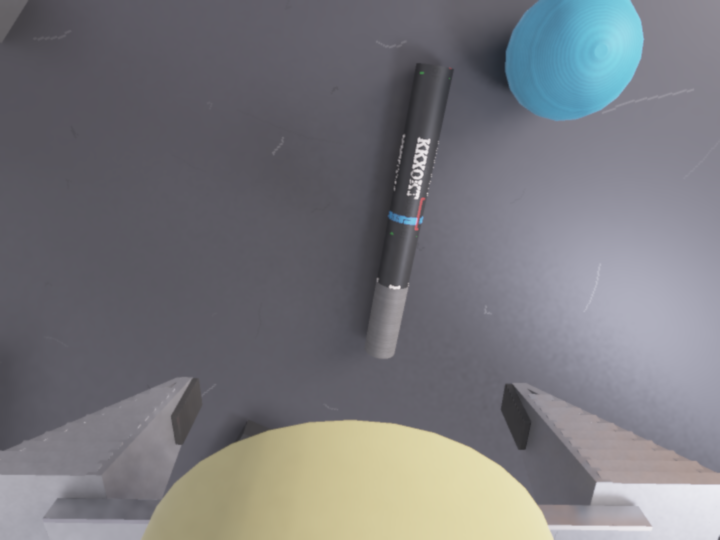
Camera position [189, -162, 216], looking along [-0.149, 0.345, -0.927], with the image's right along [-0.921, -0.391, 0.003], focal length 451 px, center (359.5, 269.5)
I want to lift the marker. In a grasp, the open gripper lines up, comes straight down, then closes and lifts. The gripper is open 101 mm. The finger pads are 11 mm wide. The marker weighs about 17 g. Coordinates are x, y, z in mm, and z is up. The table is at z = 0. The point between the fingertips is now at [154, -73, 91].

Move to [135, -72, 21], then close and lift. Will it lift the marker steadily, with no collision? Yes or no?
No

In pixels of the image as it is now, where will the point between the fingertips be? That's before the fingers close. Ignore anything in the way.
[387, 317]

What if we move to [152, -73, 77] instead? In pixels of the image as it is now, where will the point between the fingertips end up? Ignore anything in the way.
[358, 371]

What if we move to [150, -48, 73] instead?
[337, 416]

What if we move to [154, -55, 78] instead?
[334, 408]

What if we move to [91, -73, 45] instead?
[482, 374]

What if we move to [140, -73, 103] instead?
[393, 431]

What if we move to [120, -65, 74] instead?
[424, 410]

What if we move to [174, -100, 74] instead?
[328, 285]

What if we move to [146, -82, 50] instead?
[378, 321]
